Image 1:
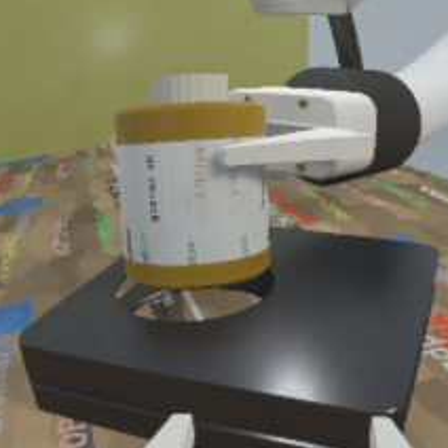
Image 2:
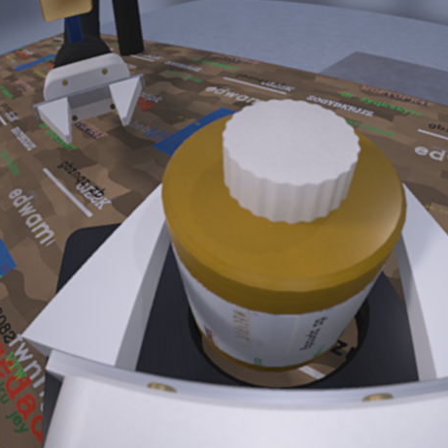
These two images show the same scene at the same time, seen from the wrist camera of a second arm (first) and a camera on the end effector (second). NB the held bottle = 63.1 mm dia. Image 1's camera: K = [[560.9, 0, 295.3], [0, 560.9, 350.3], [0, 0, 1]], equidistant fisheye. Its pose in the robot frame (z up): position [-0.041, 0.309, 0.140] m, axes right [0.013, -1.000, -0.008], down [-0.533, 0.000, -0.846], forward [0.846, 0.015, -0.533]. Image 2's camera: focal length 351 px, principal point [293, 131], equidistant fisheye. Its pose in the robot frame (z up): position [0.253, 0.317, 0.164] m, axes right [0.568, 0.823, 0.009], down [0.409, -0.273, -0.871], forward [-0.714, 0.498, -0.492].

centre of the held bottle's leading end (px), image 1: [197, 270]
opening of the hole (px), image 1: [194, 280]
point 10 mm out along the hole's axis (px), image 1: [192, 259]
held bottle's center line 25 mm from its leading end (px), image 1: [194, 214]
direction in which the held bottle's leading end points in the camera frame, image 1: [0.01, 0.92, 0.39]
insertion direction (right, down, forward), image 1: [0.01, 0.85, 0.53]
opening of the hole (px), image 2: [278, 307]
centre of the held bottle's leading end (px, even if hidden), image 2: [271, 299]
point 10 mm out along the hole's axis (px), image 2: [277, 294]
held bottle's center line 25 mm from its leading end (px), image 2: [275, 269]
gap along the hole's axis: 5.3 mm
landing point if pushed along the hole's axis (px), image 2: [271, 306]
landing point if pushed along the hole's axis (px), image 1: [199, 281]
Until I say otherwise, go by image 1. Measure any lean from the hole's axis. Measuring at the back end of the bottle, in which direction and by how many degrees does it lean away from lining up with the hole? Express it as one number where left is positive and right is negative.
-2°
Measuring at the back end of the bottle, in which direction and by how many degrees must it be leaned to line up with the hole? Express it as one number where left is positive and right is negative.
+2°
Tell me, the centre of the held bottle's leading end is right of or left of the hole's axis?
right
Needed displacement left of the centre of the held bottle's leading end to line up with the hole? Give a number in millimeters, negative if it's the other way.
1.8
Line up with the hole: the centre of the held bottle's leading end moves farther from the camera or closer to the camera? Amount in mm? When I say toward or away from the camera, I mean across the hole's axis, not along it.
2.1 mm farther
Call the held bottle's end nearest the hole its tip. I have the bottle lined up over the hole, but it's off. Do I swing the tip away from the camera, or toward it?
Away from the camera.
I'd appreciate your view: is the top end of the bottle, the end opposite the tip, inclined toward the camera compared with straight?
No
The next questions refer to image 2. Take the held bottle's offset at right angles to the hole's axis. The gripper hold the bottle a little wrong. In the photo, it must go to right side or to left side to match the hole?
Right side
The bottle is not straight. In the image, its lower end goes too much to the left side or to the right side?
left
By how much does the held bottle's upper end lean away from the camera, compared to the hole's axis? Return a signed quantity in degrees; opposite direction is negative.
-8
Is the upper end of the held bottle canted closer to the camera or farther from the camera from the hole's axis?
closer
